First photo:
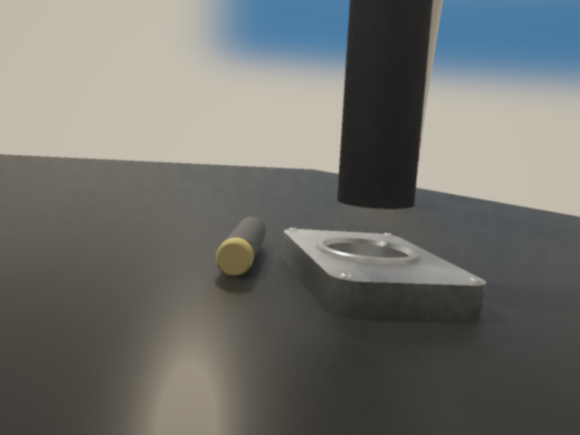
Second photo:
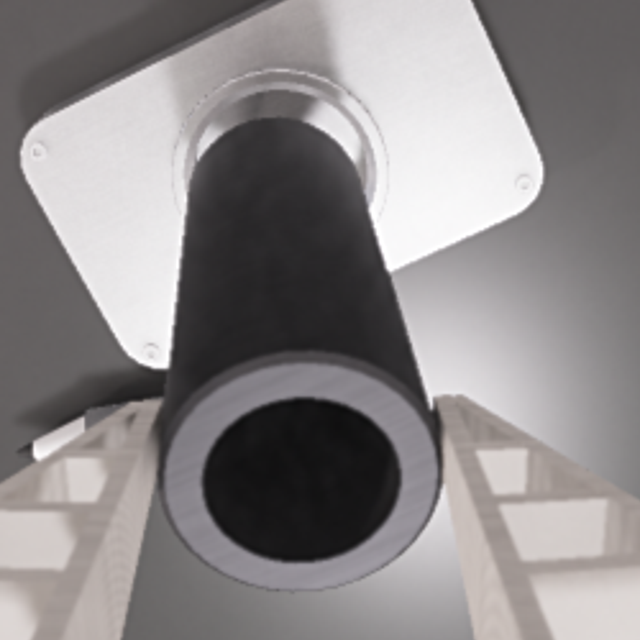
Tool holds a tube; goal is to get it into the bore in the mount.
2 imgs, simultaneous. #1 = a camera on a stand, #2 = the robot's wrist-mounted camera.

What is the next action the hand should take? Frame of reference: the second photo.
Swing the tube's rear end 3° left, pivoting on its leading end. Shift the tube 1 mm to the far side. Then guide it straight in.
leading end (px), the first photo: (375, 202)
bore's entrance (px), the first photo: (367, 247)
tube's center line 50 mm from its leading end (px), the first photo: (384, 87)
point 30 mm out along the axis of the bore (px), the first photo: (375, 180)
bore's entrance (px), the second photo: (280, 177)
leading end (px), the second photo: (275, 202)
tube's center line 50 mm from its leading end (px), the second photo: (285, 309)
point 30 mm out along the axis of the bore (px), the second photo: (277, 223)
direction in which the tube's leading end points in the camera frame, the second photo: [-0.05, -0.32, 0.95]
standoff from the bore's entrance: 21 mm
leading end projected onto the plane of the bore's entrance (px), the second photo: (277, 172)
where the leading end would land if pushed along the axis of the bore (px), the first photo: (370, 247)
